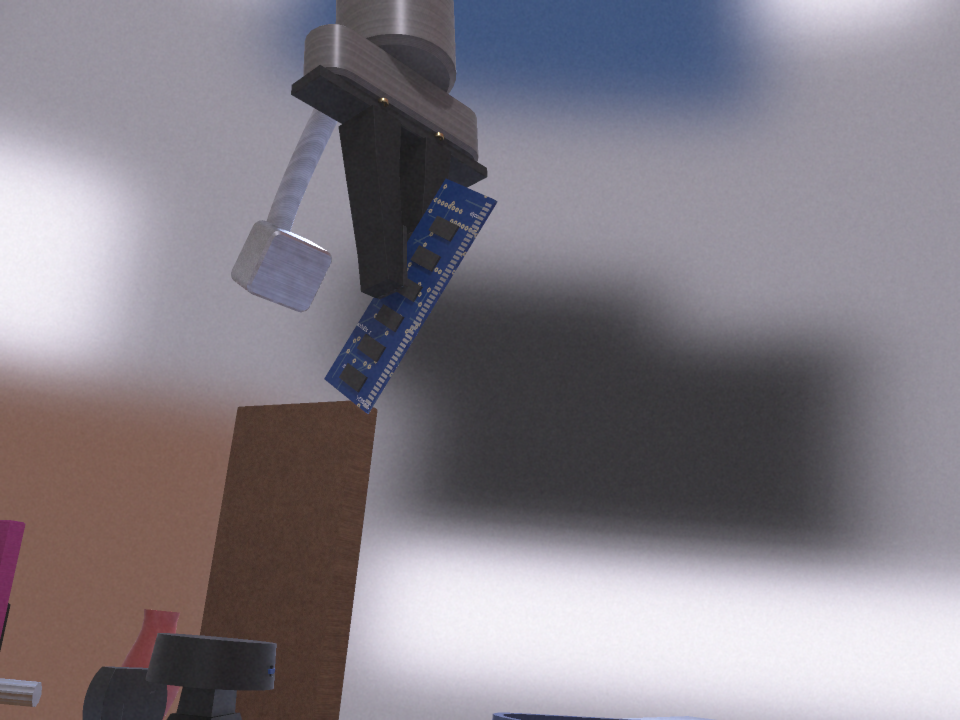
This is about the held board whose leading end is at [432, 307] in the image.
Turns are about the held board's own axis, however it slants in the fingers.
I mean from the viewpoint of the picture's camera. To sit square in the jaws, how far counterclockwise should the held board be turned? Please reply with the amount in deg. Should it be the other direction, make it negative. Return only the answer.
6
